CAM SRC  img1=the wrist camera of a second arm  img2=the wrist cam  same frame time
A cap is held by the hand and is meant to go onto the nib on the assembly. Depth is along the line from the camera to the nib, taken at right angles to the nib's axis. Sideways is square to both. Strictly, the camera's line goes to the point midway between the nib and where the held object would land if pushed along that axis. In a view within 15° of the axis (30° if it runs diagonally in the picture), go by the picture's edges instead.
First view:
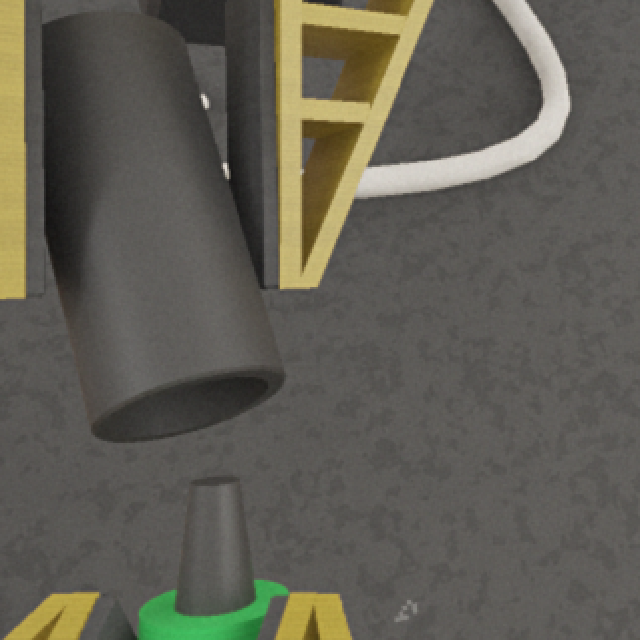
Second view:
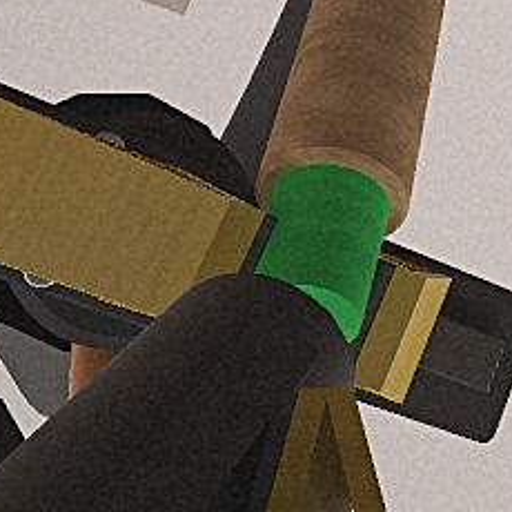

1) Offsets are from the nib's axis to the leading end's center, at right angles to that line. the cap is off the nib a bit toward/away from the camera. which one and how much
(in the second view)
toward, 12.5 mm

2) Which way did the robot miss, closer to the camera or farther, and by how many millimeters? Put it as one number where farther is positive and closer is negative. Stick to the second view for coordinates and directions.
-12.5 mm

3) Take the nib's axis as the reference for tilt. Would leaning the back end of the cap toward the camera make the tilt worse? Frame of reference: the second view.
Yes

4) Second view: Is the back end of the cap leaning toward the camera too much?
Yes

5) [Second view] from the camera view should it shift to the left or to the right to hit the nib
to the right

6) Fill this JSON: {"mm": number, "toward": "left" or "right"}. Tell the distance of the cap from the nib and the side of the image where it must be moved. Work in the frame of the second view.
{"mm": 2.8, "toward": "right"}

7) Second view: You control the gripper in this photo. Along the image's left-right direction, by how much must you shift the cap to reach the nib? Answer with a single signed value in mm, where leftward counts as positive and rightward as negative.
-2.8 mm

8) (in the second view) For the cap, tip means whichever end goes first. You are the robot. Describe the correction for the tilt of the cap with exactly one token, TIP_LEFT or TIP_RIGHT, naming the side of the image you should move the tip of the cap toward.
TIP_LEFT

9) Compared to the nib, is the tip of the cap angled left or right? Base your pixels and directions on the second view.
Right.

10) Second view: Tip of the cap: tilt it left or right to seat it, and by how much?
Left by 15.7°
